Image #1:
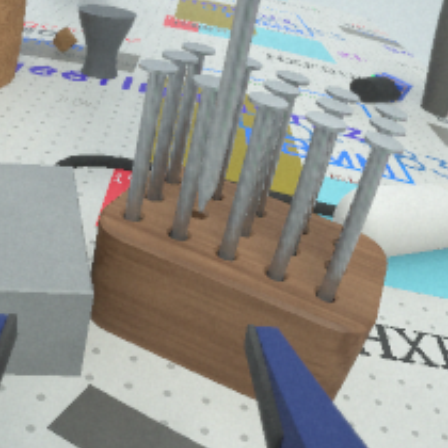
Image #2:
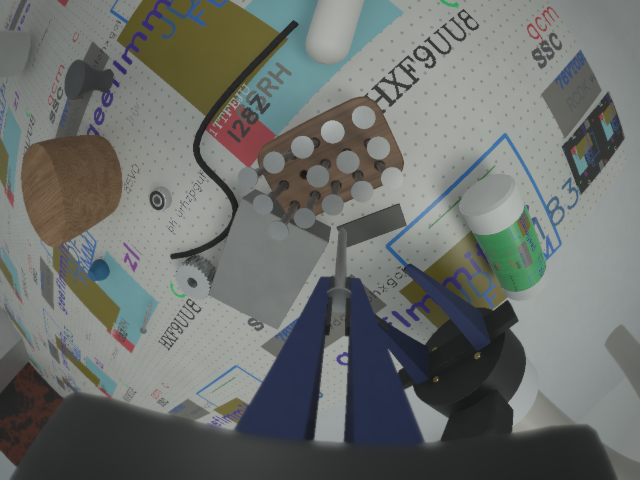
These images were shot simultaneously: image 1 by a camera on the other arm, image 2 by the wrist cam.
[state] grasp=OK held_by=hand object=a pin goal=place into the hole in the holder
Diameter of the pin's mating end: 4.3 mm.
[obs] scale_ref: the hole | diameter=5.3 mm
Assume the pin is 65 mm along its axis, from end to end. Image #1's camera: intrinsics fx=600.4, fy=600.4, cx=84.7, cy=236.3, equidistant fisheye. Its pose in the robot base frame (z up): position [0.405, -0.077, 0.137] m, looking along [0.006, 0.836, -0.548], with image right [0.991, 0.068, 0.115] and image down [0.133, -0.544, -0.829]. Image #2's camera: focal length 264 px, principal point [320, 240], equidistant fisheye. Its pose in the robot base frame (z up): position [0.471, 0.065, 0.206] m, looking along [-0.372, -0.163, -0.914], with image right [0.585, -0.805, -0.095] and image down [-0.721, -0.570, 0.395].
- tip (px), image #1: [200, 211]
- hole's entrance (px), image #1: [197, 212]
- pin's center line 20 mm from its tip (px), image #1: [220, 127]
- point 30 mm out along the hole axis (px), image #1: [220, 115]
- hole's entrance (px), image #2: [304, 174]
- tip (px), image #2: [342, 228]
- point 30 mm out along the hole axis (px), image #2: [294, 185]
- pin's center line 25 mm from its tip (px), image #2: [341, 247]
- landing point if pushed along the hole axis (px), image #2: [343, 216]
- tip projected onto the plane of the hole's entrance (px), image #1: [182, 281]
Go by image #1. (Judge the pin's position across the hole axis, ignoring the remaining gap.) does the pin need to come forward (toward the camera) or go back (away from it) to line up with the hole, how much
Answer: back, 34.3 mm
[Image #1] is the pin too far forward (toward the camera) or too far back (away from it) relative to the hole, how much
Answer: too far forward, 34.3 mm
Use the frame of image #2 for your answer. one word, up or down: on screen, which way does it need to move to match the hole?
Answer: up
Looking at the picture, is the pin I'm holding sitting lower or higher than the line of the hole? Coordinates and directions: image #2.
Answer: lower
